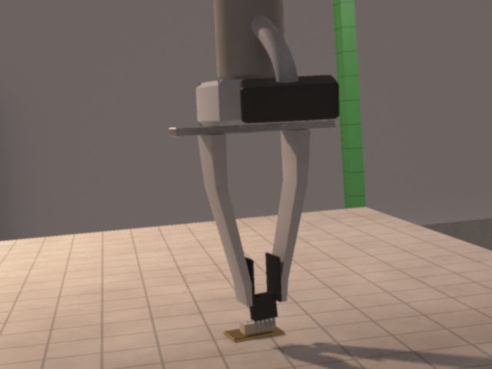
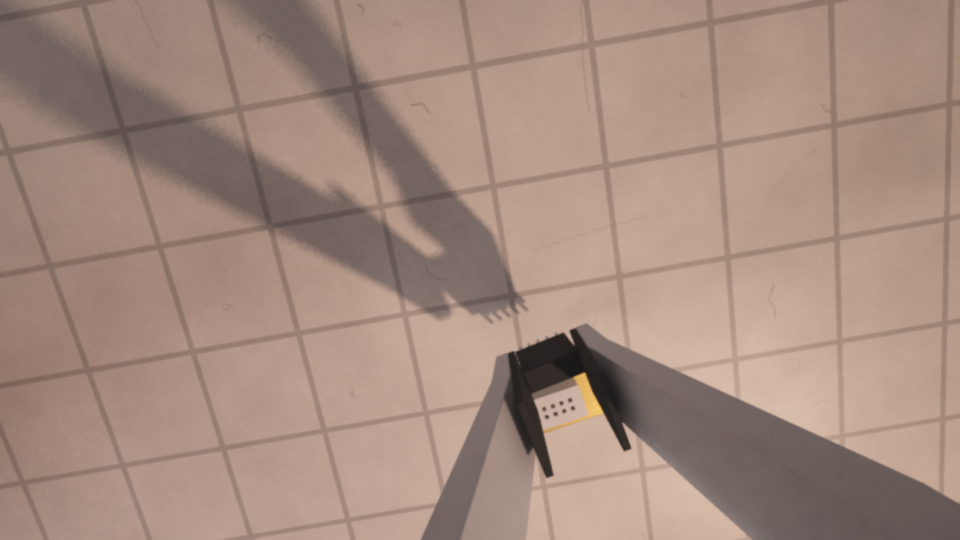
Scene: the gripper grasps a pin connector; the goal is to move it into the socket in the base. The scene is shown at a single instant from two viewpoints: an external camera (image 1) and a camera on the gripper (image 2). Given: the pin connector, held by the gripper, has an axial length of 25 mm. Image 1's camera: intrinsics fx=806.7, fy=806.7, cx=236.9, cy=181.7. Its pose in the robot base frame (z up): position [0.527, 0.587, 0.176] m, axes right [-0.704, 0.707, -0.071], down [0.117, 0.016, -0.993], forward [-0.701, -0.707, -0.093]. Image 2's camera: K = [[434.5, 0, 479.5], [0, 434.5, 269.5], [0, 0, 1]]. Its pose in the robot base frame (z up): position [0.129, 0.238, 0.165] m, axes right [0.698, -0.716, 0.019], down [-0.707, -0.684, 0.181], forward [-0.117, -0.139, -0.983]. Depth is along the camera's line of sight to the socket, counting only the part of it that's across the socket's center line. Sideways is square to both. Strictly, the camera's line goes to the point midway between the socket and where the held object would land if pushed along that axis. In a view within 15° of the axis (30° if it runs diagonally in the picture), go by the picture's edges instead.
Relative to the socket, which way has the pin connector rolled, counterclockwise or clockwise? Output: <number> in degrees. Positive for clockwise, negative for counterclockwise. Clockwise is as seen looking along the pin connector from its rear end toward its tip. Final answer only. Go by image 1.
-2

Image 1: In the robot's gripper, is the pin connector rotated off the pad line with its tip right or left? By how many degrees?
Right, 4°

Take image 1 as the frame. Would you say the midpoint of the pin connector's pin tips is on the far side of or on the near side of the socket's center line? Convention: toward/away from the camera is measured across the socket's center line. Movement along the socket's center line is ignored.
Near side

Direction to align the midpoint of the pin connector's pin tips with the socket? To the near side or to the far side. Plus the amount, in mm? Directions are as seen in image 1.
Far side, 27.0 mm
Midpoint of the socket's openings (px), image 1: (256, 320)
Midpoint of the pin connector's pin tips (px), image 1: (265, 327)
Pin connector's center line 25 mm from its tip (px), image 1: (261, 294)
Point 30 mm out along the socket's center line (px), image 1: (253, 282)
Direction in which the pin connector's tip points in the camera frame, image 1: [0.11, 0.99, 0.10]
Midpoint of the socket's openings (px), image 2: (554, 410)
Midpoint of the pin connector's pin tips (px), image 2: (539, 344)
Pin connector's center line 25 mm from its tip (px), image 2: (554, 372)
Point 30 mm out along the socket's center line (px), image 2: (571, 457)
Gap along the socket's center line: 1.8 mm
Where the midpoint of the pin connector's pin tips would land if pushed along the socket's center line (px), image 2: (538, 343)
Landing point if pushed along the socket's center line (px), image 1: (265, 329)

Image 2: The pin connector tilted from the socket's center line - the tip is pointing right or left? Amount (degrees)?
Left, 2°
